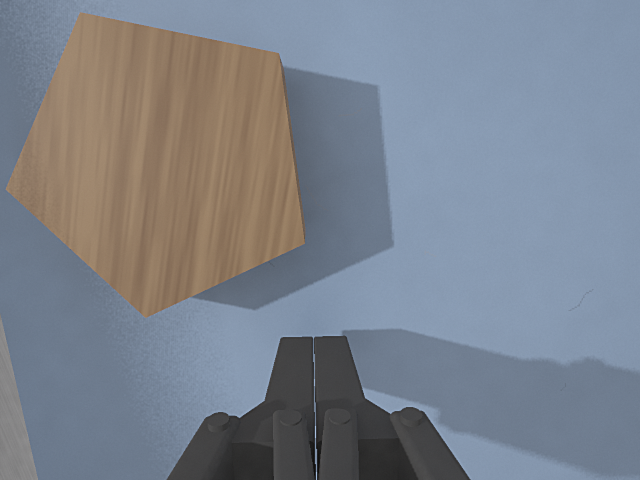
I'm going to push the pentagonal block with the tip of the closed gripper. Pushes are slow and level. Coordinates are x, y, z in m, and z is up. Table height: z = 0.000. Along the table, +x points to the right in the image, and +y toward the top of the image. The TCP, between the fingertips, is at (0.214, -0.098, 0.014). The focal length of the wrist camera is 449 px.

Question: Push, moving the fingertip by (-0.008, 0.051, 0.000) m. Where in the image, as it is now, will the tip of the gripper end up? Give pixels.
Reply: (284, 196)

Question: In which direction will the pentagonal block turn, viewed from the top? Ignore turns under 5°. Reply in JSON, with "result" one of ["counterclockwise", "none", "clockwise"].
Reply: {"result": "counterclockwise"}

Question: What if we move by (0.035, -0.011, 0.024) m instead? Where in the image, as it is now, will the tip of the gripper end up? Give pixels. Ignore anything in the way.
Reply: (452, 446)

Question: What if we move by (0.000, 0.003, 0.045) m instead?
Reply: (316, 455)

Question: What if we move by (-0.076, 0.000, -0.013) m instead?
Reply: (82, 347)
